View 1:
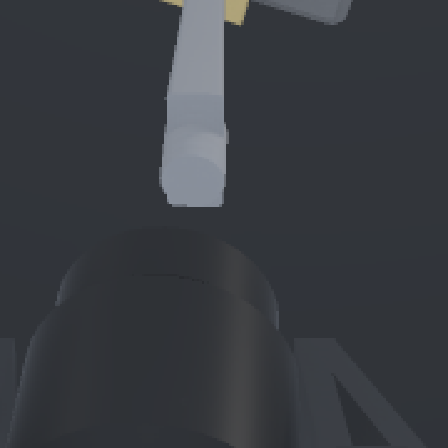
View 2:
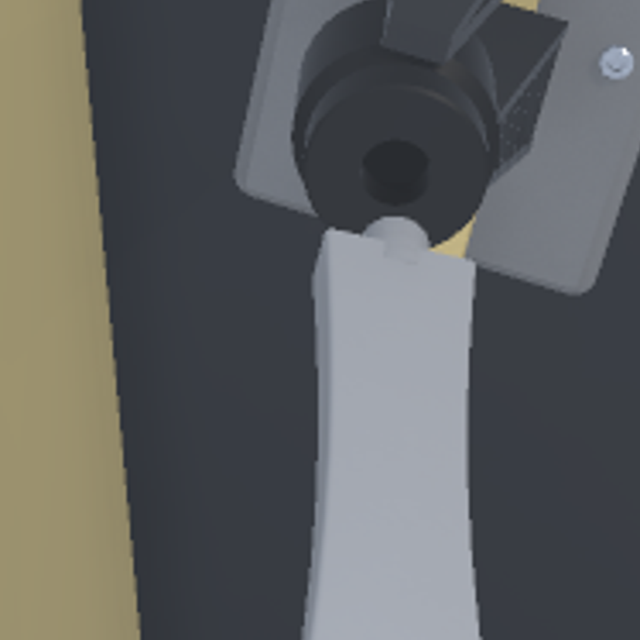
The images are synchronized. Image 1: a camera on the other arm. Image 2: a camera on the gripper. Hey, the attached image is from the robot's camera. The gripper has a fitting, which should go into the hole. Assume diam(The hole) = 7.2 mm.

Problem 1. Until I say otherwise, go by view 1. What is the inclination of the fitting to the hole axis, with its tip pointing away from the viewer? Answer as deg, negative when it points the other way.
0

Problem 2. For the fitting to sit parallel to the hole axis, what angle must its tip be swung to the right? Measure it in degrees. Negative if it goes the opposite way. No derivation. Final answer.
0

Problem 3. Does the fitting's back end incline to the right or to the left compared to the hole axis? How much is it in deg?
0°

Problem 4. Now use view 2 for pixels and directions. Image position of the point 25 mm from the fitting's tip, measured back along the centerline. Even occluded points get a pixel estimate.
(392, 393)

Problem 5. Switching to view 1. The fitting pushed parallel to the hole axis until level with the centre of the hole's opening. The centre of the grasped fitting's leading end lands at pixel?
(181, 316)

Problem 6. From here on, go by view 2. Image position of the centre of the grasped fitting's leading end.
(394, 246)

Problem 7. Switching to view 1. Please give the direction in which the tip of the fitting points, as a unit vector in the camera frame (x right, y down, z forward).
[-0.07, 0.43, -0.90]

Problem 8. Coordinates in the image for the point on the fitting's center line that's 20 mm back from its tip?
(201, 70)

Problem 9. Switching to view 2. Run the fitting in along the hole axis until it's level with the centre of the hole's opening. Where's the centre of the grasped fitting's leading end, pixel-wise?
(395, 161)

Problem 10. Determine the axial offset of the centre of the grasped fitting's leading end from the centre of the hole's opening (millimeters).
18.5 mm

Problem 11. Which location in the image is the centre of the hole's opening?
(395, 173)

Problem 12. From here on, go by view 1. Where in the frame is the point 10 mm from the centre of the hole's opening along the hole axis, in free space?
(174, 235)

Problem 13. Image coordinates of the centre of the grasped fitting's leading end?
(192, 181)

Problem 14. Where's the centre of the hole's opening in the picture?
(167, 312)
